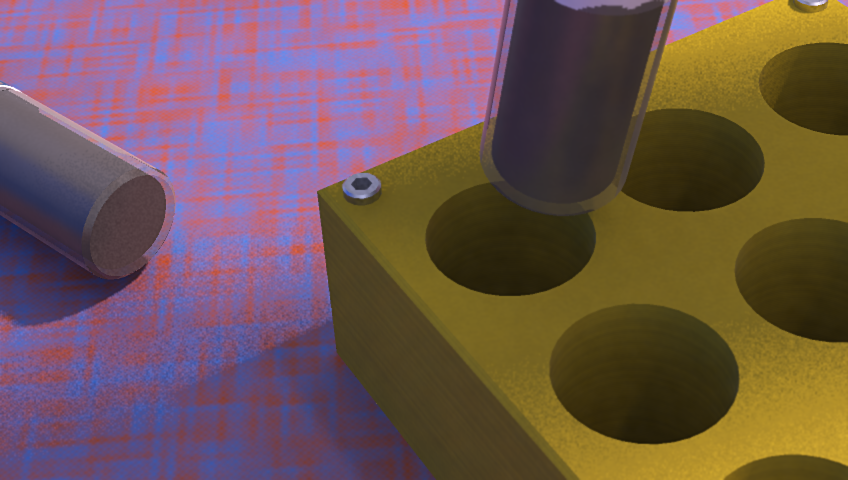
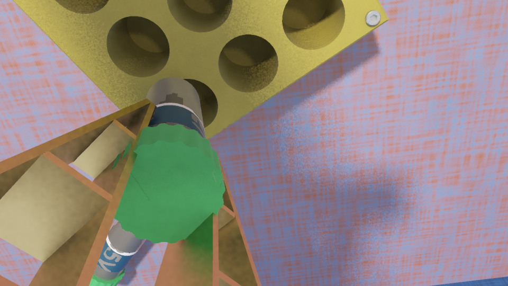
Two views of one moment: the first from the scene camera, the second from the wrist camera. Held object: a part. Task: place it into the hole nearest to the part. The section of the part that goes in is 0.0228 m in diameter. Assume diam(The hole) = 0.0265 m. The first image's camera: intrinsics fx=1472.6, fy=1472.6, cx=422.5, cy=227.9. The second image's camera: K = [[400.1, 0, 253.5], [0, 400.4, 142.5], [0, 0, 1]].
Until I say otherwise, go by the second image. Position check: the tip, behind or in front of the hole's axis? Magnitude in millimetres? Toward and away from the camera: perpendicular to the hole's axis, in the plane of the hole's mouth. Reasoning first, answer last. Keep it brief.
The second image: tip at [173, 102], hole at [189, 105]
The first image: tip at [552, 163], hole at [510, 235]
Let g be the gap along the axis, d the offset away from the second image's camera, and s the offset to the right in the second image
s ≈ -7.2 mm
In the second image it looks 0.3 mm out along the axis: 0.43 g + 0.9 d + 0.04 s = 0.3
In the first image it looks 11.1 mm out along the axis: 0.74 g + 0.25 d - 0.63 s = 11.1
Solving: g = 10.3 mm, d = -4.3 mm
Answer: 4.3 mm in front
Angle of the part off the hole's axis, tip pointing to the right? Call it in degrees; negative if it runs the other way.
-4
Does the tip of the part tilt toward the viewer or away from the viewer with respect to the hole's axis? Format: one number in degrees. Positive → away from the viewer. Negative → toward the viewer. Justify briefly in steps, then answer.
If it were straight, the part would be seen about 26° from end-on
It's seen about 16° from end-on
Its rear end leans 26 - 16 = 10° toward the viewer, so its tip points away from the viewer
Answer: 10
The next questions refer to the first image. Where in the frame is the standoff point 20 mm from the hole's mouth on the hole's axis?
[509, 135]
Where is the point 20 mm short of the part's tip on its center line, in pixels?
[574, 68]
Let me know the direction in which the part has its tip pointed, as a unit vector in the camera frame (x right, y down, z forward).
[-0.09, 0.64, 0.77]
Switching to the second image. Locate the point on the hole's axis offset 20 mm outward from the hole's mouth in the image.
[184, 125]
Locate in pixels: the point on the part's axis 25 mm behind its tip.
[171, 120]
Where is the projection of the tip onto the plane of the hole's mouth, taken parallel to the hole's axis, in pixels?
[176, 93]
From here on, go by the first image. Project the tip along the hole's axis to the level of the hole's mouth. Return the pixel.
[551, 213]
